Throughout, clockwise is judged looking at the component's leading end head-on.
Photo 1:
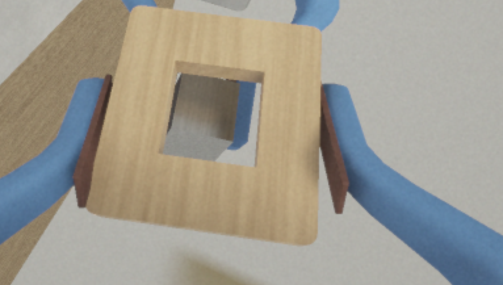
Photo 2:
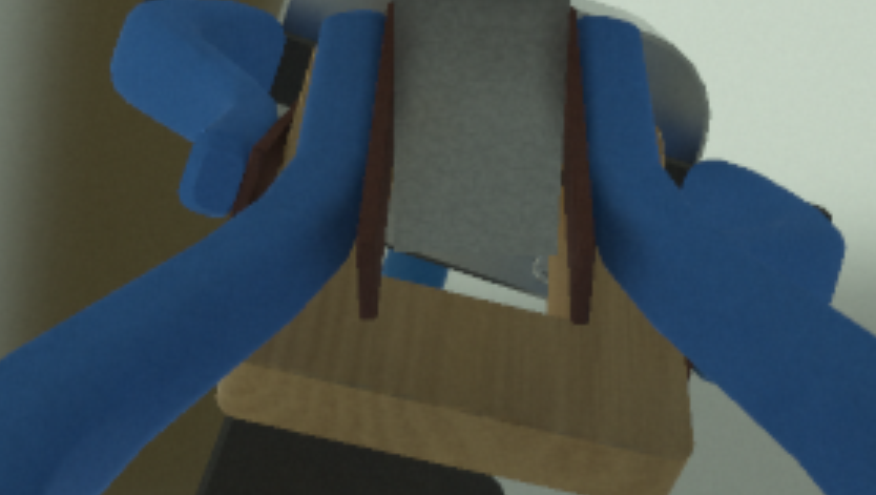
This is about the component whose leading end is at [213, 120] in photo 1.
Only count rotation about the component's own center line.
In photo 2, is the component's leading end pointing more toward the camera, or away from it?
toward

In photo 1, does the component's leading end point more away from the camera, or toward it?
away

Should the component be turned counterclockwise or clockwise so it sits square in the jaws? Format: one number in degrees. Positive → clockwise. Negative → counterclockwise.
6.2
